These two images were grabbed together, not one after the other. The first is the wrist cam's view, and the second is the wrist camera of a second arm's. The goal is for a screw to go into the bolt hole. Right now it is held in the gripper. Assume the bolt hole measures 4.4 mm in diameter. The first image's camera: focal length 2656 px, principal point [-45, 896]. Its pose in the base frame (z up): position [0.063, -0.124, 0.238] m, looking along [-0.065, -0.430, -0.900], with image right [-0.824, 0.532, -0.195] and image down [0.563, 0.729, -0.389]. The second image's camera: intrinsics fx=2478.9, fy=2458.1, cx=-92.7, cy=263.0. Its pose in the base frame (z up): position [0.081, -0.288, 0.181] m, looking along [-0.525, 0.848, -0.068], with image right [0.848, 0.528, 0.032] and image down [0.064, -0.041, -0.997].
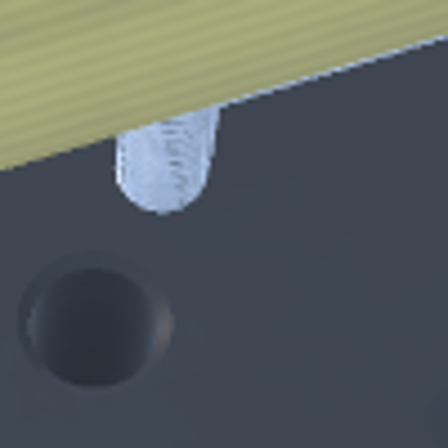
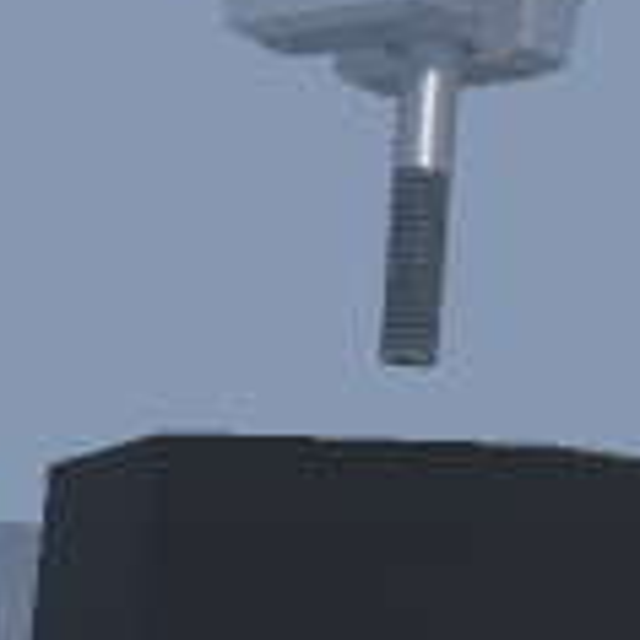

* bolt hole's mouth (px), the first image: [94, 322]
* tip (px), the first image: [161, 172]
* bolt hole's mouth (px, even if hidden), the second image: [463, 489]
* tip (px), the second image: [408, 362]
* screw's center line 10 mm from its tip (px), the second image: [422, 163]
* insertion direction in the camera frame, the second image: [-0.11, 0.98, -0.18]
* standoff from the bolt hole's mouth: 6 mm
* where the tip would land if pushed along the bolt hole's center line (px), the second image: [399, 484]
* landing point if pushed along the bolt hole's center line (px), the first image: [147, 258]
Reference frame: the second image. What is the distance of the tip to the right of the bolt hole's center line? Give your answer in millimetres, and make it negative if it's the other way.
-3
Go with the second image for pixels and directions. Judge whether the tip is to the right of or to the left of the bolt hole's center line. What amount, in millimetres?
left, 3 mm
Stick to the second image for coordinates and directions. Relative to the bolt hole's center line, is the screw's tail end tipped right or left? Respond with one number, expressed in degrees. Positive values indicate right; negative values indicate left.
-0.1
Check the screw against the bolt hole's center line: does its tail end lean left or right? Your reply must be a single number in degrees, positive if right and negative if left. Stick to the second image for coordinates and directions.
-0.1
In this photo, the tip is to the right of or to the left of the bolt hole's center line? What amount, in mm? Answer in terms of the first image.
right, 2 mm
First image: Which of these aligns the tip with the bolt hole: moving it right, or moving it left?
left
